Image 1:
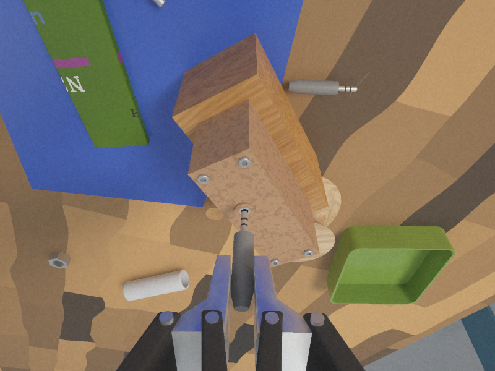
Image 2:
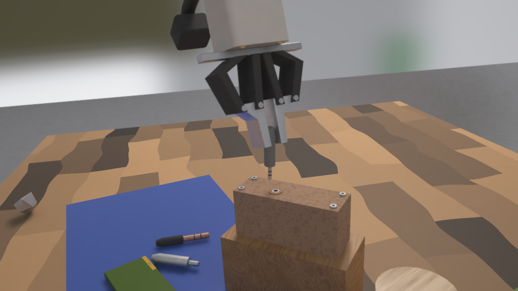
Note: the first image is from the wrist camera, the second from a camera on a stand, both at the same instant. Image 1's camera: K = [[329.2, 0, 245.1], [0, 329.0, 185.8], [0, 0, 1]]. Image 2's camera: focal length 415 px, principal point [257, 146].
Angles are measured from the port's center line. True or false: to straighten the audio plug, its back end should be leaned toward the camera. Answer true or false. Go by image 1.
true

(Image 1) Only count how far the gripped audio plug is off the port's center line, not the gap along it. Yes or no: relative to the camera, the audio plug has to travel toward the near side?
No

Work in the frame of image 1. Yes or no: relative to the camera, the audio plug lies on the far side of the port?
No

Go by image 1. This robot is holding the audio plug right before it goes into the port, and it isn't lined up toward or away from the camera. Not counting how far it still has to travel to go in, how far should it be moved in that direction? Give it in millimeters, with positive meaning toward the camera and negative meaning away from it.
-8.2 mm
